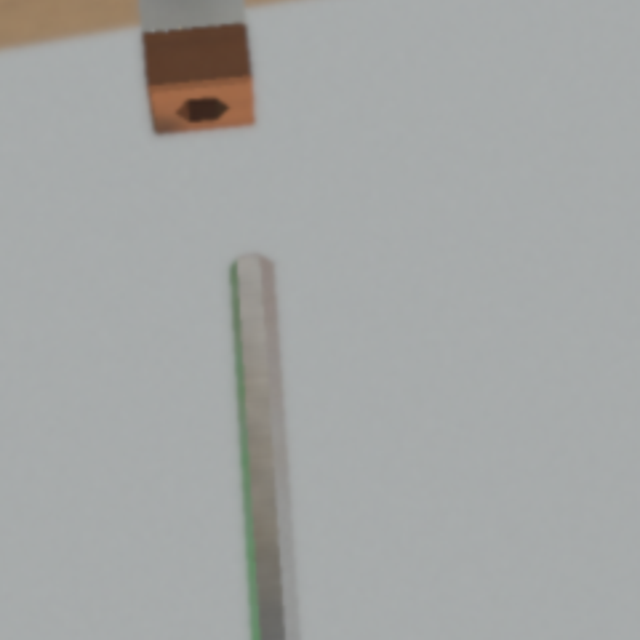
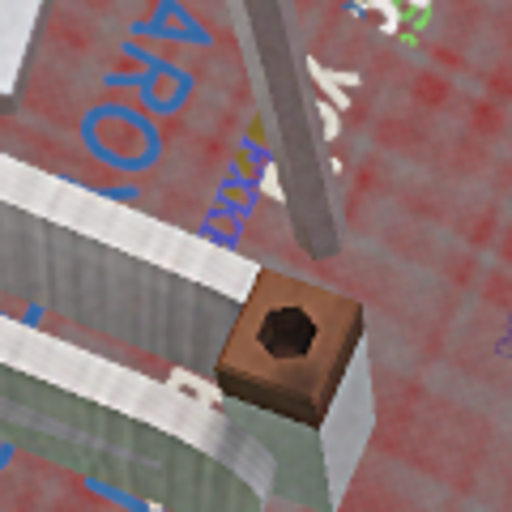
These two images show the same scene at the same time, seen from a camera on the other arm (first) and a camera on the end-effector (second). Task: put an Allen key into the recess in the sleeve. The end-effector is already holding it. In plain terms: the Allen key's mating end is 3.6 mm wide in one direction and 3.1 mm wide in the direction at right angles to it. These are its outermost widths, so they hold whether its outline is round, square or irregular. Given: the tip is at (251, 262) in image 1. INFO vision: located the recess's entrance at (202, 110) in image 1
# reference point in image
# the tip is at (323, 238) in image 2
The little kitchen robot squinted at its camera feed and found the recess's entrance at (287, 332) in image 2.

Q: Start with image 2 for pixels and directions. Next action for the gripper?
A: Tilt the Allen key's tail end 2.9° right, pivoting on its tip. Roll it 7.5° clockwise, as seen from its tail end. Shift the Allen key 3.4 mm left and 1.0 mm towards the camera. Then slide it straight in.
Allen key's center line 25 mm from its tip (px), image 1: (271, 576)
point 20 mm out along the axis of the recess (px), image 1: (225, 344)
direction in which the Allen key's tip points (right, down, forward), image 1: [-0.04, -0.89, 0.45]
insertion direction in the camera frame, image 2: [0.12, 0.36, 0.93]
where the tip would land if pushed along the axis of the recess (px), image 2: (333, 312)
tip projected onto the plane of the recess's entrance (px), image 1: (236, 121)
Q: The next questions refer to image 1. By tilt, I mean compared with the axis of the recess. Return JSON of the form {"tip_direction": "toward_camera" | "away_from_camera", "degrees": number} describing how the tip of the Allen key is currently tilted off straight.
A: {"tip_direction": "away_from_camera", "degrees": 2.1}
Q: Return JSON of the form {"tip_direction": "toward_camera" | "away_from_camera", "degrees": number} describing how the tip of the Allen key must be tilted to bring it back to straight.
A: {"tip_direction": "toward_camera", "degrees": 2.1}
